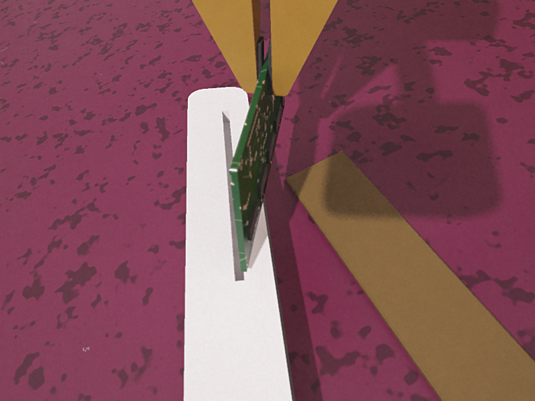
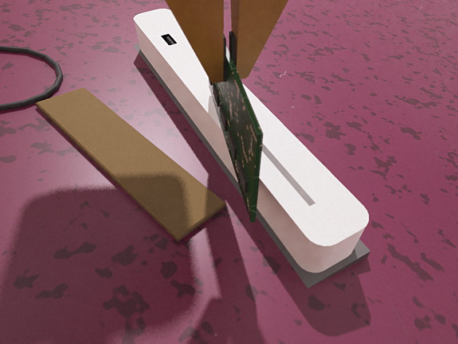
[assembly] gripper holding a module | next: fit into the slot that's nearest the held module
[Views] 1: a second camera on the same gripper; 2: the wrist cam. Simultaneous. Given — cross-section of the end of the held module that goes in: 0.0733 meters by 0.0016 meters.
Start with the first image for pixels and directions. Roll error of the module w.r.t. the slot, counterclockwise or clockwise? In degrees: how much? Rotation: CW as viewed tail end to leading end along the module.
16° clockwise
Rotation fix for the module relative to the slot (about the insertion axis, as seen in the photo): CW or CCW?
CCW
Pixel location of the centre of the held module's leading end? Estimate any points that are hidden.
(266, 174)
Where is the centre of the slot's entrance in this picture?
(231, 180)
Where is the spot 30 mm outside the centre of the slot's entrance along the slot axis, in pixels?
(222, 105)
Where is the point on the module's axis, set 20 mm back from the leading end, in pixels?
(265, 126)
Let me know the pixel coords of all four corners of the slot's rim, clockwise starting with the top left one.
(221, 111), (228, 110), (244, 278), (234, 279)
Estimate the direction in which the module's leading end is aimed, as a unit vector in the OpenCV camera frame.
[0.01, 0.65, 0.76]
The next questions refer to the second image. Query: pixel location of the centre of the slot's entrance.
(254, 138)
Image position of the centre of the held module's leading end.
(228, 143)
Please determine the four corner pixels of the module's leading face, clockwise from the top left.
(209, 89), (212, 89), (254, 218), (249, 219)
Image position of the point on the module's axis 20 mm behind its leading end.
(227, 101)
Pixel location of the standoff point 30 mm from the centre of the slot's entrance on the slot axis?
(258, 72)
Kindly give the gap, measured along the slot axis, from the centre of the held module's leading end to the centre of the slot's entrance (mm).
2
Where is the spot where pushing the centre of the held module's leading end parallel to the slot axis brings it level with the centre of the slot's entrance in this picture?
(228, 147)
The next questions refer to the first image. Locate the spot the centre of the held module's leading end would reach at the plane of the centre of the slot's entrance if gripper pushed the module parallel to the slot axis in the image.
(266, 179)
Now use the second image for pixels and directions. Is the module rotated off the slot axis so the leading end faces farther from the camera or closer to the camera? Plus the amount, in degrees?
0°
